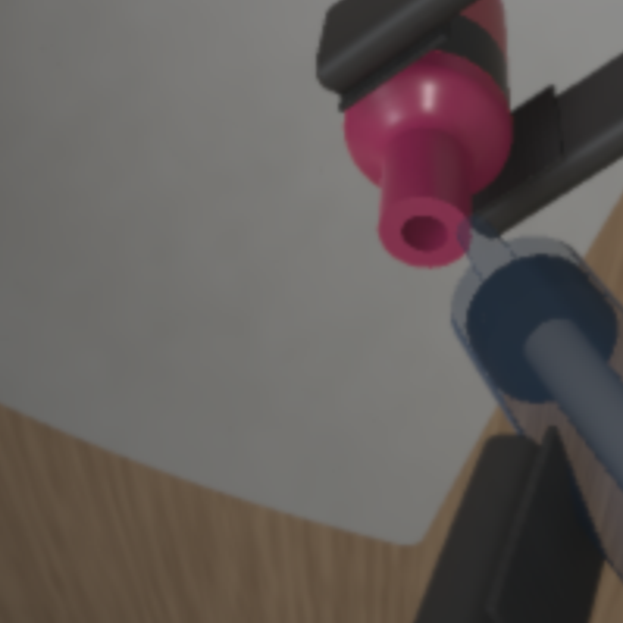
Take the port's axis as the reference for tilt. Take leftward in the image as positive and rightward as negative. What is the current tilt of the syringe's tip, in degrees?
18°

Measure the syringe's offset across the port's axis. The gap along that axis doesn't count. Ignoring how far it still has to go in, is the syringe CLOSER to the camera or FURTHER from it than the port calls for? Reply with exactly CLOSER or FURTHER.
CLOSER

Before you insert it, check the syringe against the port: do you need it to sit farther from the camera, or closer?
Farther

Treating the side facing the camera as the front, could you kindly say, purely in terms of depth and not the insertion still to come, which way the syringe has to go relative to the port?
Toward the back

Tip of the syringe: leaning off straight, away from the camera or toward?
Away

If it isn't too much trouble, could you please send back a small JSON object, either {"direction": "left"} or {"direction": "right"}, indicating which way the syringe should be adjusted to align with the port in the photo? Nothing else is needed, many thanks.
{"direction": "left"}

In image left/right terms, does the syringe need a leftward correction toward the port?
Yes

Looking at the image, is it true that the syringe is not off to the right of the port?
No
